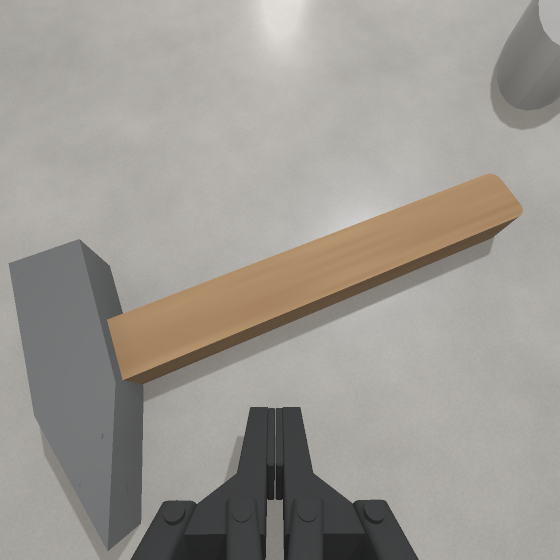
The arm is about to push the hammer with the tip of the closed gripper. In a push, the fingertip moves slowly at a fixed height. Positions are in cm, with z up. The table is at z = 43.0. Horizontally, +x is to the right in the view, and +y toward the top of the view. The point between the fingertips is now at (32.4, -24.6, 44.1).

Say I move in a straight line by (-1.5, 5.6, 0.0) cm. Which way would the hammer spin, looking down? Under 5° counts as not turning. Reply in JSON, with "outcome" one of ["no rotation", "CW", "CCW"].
{"outcome": "CCW"}

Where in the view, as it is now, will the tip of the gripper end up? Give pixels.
(235, 263)
